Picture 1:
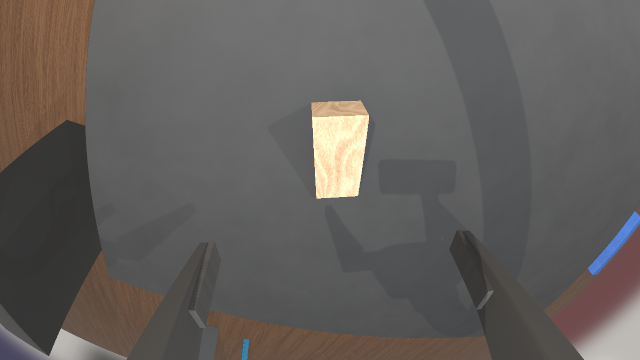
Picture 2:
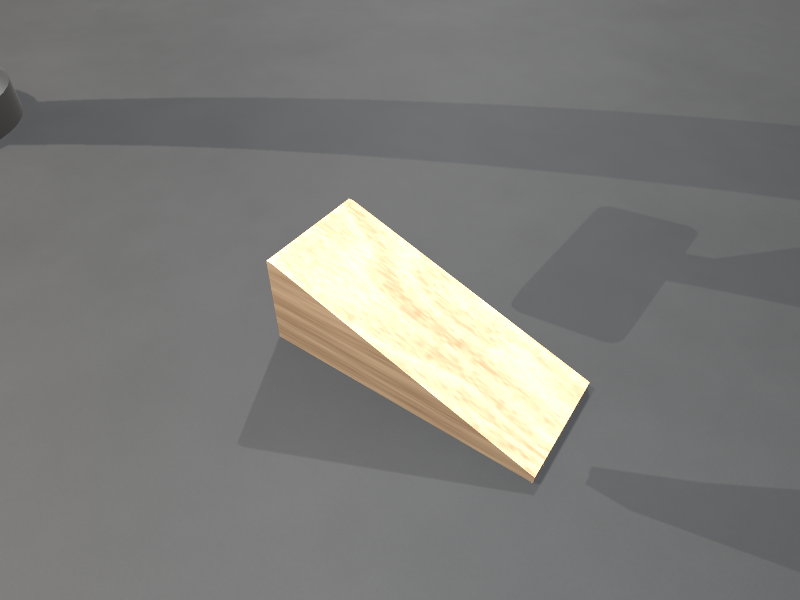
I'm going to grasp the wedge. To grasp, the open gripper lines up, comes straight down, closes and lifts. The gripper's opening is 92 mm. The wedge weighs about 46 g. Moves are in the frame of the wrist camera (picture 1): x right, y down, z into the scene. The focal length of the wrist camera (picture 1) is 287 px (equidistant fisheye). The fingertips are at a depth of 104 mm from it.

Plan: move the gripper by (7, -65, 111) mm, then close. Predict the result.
It's held firmly, and lifts cleanly.

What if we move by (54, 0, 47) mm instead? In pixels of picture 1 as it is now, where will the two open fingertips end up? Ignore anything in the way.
(348, 230) and (494, 219)

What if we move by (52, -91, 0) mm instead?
(353, 20) and (530, 46)
